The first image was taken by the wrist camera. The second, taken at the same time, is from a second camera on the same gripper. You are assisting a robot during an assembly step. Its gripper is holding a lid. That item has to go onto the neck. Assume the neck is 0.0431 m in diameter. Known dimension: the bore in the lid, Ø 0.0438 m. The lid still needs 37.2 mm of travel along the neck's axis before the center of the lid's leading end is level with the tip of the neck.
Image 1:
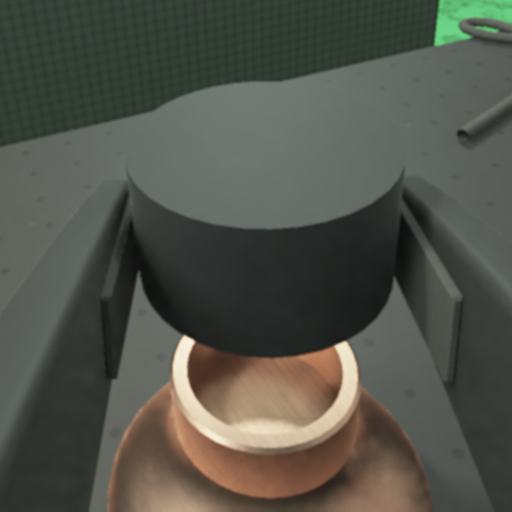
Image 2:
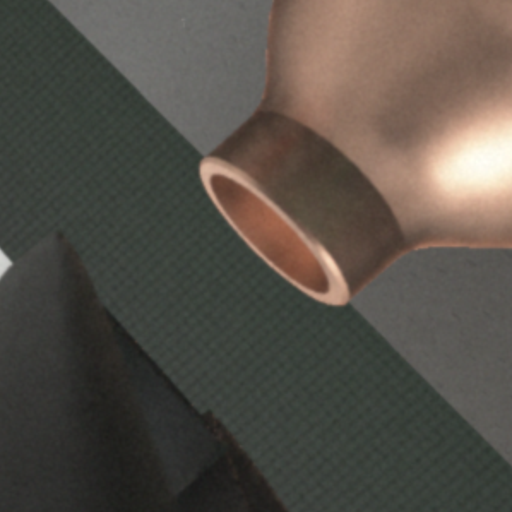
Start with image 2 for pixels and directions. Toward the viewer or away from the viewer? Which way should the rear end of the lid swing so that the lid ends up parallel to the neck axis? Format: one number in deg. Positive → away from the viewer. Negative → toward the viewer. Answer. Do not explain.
0
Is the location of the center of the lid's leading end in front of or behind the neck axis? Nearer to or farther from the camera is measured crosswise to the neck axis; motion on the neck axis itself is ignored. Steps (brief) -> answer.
Image 2: leading end at (147, 356), neck at (266, 234)
Image 1: leading end at (263, 260), neck at (263, 365)
Let g be the gap along the axis, d the offset away from image 2's camera, and s the offset downward in image 2
s ≈ 2.8 mm
In image 2 it looks 34.6 mm out along the axis: 0.97 g + 0.23 d = 34.6
In image 1 it looks 19.0 mm out along the axis: 0.66 g + 0.68 d - 0.33 s = 19.0
Solving: g = 37.3 mm, d = -6.9 mm
=> in front
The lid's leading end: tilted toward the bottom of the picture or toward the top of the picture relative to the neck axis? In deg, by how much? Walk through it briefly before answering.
Leading end at (147, 356)
10 mm back along its center line: (111, 388)
If it were straight, that would be at (111, 388)
The difference has a component of 0.0 px toward the top of the picture
At about 4.85 px/mm, that's 0.0 / 4.85 = 0.0 mm
Its rear end leans asin(0.0 / 10) = 0° that way
=> 0°
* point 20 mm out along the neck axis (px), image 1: (262, 300)
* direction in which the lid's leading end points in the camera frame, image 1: [0.07, 0.88, 0.48]
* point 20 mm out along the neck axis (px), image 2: (197, 294)
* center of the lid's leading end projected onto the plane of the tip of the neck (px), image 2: (281, 238)
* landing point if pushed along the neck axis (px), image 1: (266, 392)
